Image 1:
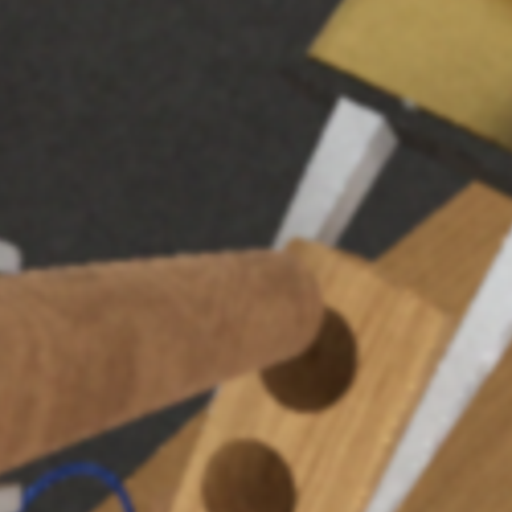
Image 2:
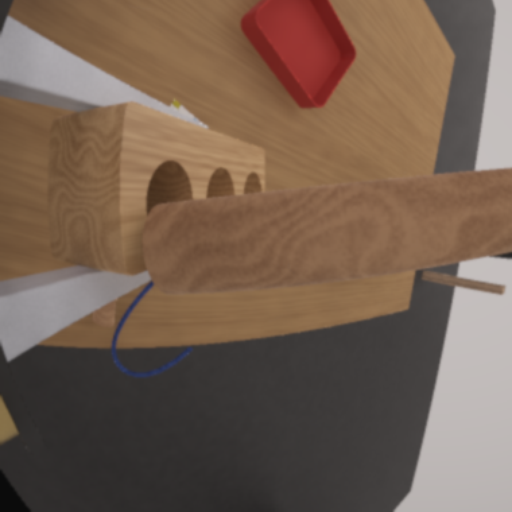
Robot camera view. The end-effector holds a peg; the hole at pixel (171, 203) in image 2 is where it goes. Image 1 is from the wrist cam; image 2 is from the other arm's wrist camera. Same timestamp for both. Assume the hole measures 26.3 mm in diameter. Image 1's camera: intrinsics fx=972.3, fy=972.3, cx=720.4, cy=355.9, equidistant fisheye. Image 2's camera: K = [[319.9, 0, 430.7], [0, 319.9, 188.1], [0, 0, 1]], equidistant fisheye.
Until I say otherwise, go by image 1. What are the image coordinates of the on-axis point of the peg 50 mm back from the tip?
(171, 328)
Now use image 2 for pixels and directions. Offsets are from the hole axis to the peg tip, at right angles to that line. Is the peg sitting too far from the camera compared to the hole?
No
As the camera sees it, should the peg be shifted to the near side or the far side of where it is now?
the far side
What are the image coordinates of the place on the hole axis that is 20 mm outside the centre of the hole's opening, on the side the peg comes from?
(224, 204)
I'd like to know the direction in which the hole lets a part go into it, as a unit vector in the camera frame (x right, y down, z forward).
[-0.99, 0.00, -0.16]
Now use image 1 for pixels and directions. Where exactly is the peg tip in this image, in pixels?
(272, 305)
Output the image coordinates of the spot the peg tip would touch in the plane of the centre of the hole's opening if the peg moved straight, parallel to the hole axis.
(276, 305)
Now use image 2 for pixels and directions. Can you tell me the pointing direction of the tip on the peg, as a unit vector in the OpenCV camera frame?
[-0.95, 0.10, -0.28]
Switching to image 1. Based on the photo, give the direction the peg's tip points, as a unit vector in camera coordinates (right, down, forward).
[-0.06, -0.13, 0.99]
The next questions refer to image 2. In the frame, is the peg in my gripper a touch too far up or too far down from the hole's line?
down
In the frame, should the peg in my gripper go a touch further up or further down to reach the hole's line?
up
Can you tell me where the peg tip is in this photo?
(166, 249)
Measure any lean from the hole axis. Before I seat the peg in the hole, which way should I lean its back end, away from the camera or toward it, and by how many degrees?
Toward the camera, by 6 degrees.
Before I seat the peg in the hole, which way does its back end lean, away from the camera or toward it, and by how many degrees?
Away from the camera, by 6 degrees.
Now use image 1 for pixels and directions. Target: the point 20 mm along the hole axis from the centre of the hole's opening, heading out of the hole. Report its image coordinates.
(270, 355)
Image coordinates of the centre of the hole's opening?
(306, 357)
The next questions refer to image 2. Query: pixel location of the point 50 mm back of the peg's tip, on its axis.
(329, 233)
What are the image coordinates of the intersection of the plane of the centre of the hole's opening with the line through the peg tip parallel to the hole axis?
(161, 248)
